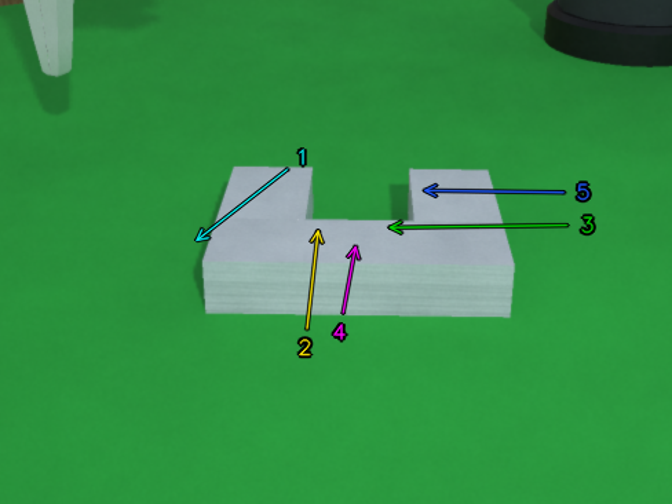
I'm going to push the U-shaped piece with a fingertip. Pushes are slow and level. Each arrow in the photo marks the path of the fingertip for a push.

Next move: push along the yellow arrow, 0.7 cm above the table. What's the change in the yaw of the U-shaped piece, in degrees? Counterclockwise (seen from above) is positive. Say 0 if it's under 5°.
-33
